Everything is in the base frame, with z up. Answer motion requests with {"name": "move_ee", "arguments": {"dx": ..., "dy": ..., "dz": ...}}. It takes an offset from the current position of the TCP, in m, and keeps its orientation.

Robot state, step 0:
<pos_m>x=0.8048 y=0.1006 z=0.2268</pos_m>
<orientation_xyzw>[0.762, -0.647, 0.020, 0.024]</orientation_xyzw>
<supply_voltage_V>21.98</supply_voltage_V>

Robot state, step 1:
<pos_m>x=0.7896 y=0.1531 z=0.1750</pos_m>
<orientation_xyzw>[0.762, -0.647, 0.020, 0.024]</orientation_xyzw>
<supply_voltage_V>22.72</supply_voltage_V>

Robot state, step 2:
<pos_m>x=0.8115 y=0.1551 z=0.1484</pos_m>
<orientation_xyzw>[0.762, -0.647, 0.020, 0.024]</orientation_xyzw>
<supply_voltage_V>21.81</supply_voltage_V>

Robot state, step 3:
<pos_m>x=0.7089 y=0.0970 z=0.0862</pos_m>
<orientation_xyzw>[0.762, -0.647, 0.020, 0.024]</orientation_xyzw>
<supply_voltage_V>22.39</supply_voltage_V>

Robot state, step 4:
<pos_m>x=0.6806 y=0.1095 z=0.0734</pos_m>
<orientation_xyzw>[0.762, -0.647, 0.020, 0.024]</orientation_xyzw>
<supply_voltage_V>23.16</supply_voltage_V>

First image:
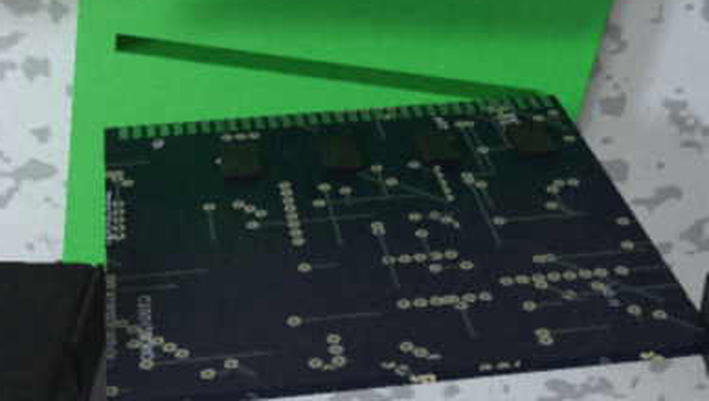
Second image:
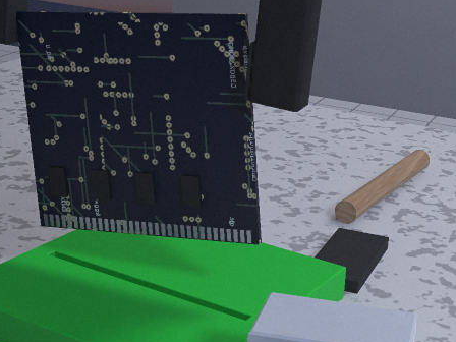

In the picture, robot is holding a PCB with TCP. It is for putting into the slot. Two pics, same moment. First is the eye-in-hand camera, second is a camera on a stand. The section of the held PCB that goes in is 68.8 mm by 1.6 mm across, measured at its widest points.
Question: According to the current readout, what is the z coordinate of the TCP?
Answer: 0.0734 m
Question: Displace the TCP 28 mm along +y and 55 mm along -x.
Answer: {"name": "move_ee", "arguments": {"dx": -0.0550, "dy": 0.0280, "dz": 0.0000}}
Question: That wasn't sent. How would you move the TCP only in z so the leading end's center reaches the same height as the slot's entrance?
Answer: {"name": "move_ee", "arguments": {"dx": 0.0000, "dy": 0.0000, "dz": -0.0155}}
